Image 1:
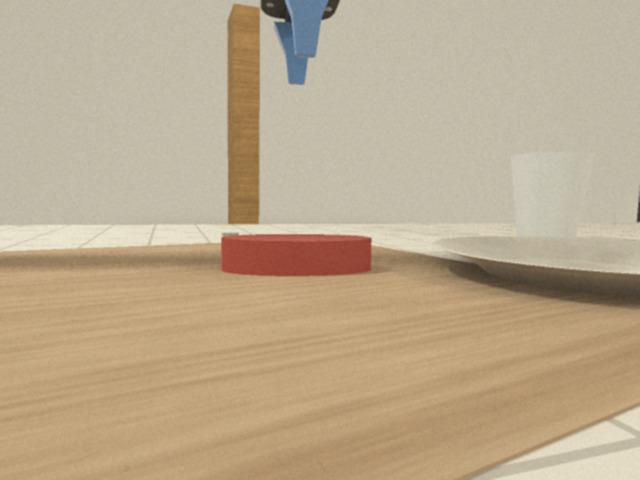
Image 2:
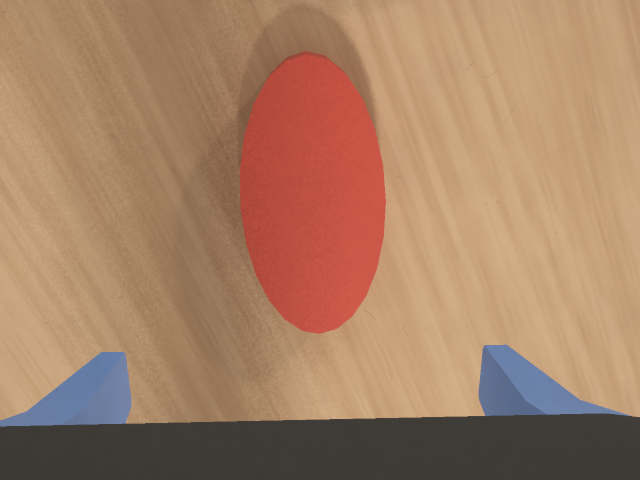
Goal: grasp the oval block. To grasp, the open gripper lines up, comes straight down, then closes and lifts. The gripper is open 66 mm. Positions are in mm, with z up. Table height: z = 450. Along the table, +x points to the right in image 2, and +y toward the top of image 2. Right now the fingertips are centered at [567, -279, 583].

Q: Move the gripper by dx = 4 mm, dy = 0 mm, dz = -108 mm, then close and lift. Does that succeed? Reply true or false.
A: false

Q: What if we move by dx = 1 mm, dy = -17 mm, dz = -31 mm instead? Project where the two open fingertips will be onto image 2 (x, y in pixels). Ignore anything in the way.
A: [173, 367] and [441, 362]

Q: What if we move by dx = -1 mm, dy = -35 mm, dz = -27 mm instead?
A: [168, 441] and [433, 435]
